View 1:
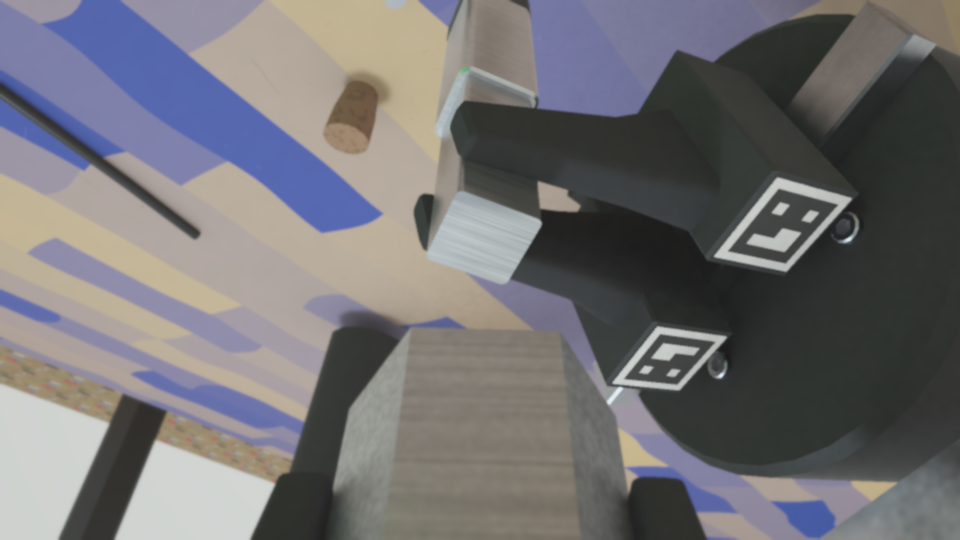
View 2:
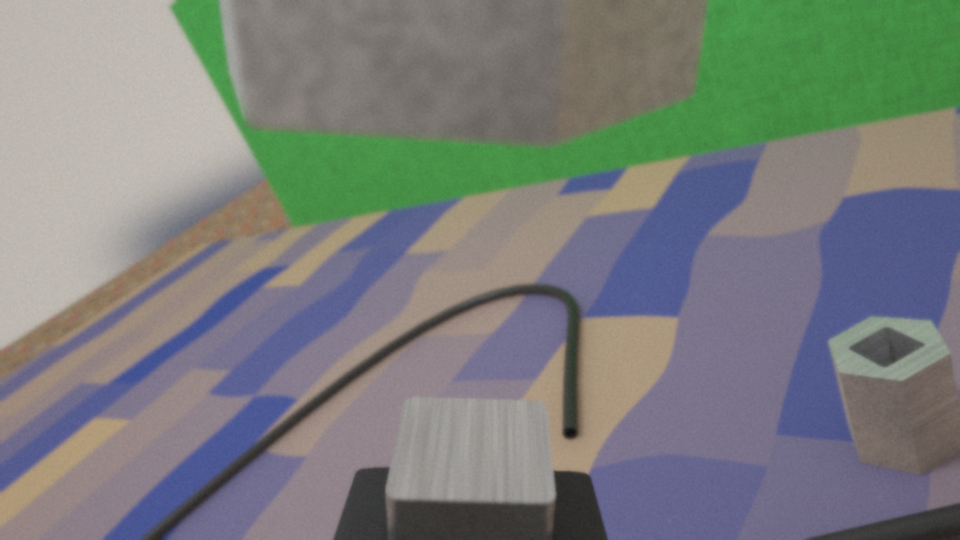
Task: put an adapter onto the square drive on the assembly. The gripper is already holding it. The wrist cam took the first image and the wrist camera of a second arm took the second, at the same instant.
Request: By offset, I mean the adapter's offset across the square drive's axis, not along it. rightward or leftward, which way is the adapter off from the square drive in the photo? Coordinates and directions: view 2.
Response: leftward

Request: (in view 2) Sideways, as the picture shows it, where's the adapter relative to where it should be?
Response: Too far left

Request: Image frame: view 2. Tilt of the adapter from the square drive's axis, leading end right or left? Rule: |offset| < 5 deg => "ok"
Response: ok

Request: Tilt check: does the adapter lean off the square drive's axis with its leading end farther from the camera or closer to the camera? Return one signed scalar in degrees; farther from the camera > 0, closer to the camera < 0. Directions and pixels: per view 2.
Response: 0

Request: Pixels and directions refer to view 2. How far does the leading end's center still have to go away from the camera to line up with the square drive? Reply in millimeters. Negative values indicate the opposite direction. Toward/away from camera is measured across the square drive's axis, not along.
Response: +1.1

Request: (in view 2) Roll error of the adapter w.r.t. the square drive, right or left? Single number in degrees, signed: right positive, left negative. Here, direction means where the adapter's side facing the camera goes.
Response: +22

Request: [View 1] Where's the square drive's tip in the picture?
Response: (483, 240)

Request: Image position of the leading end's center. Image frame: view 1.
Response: (482, 410)

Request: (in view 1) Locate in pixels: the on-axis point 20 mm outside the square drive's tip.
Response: (480, 340)

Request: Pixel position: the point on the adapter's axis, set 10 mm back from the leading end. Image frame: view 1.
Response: (481, 489)

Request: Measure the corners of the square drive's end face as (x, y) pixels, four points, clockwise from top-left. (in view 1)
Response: (458, 189), (543, 221), (505, 285), (424, 258)

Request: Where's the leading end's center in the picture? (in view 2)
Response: (451, 86)

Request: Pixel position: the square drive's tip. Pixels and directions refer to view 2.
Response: (472, 444)

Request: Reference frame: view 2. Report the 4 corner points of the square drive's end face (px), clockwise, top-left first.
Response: (404, 396), (546, 400), (556, 503), (383, 498)

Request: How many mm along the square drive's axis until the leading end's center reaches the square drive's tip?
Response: 28.9 mm

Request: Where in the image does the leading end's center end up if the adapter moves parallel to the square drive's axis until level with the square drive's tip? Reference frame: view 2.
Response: (451, 453)

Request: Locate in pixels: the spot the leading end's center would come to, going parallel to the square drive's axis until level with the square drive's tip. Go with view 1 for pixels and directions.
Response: (485, 251)
